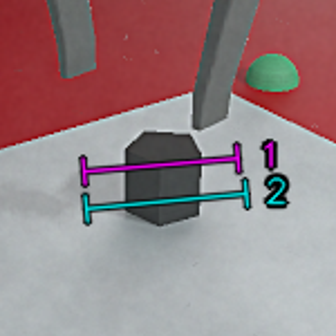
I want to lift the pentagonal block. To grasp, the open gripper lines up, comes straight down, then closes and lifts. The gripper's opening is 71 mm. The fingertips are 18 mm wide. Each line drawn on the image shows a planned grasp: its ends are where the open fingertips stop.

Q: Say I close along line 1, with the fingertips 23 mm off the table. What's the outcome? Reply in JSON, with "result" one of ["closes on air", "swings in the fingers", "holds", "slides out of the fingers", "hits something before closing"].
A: {"result": "holds"}
